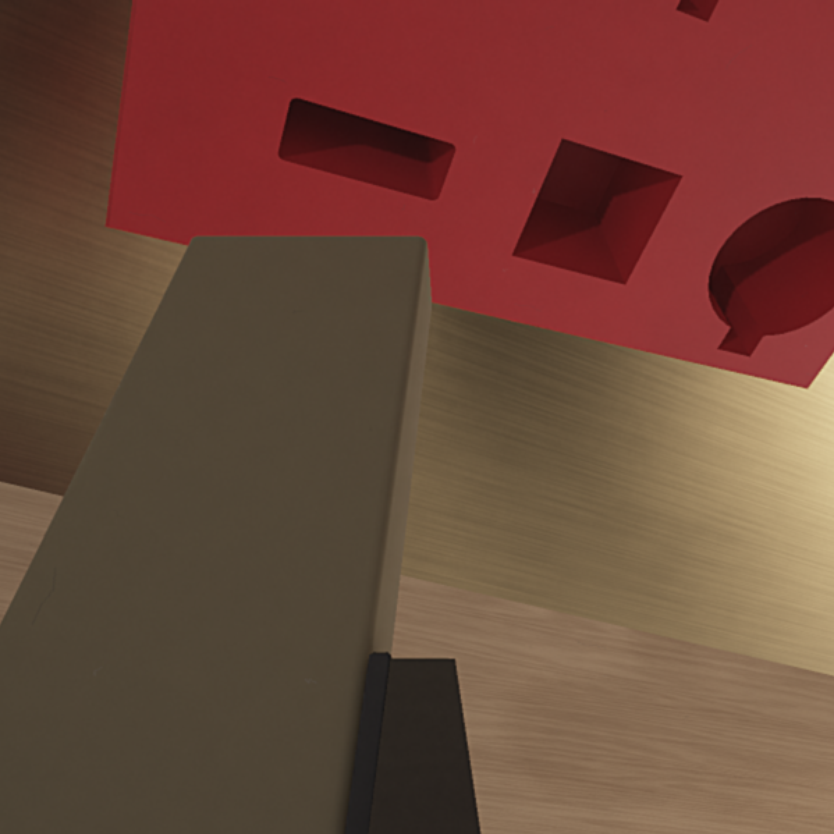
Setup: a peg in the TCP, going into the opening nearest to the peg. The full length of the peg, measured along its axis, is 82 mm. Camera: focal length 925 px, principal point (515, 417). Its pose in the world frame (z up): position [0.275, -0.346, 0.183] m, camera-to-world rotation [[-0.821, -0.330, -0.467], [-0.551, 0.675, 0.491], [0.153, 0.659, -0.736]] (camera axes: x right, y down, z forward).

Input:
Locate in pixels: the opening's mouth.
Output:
(368, 151)

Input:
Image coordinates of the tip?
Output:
(315, 271)

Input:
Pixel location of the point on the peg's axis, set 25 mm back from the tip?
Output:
(277, 404)

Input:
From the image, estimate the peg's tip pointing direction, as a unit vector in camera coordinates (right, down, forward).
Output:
[0.00, -0.67, 0.74]

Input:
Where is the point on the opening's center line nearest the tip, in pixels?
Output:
(381, 322)

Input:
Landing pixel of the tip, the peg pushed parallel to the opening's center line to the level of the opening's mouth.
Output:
(317, 105)

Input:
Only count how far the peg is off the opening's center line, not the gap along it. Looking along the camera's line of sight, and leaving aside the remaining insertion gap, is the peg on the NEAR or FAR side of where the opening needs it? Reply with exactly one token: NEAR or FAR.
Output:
NEAR

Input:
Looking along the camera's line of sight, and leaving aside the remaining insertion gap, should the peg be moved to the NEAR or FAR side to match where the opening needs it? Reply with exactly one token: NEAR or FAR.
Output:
FAR

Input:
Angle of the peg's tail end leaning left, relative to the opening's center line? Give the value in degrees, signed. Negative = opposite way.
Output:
8.8

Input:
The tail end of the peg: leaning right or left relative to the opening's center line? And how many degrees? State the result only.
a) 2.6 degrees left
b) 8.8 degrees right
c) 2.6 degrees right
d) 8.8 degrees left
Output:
d

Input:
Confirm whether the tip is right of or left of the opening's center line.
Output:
Left

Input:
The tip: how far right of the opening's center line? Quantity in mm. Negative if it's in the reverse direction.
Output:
-8

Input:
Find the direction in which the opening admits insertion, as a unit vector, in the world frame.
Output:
[0.00, 0.00, -1.00]

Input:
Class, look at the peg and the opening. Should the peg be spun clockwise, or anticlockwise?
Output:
clockwise

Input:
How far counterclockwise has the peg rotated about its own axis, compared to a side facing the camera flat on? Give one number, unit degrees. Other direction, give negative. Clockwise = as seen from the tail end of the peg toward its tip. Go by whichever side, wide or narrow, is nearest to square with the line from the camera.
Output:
21.4

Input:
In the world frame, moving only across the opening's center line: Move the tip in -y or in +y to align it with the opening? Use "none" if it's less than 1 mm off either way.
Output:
+y

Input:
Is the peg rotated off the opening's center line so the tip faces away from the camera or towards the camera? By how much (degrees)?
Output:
0.8 degrees towards

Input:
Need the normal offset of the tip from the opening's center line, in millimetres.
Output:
11
